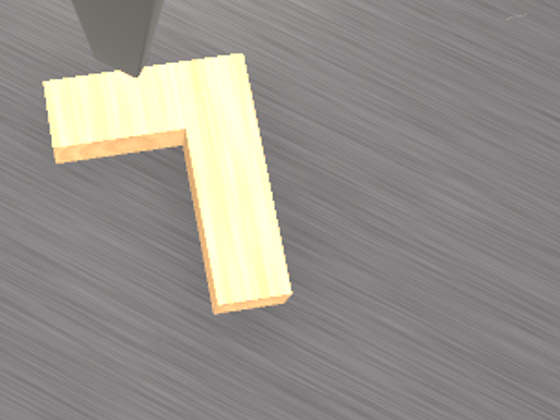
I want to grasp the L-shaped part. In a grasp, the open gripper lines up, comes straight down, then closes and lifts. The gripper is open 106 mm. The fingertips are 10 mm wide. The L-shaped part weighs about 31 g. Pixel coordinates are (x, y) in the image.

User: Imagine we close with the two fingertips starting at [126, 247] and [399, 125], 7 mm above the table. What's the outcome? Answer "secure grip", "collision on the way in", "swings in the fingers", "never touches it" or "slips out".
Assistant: secure grip
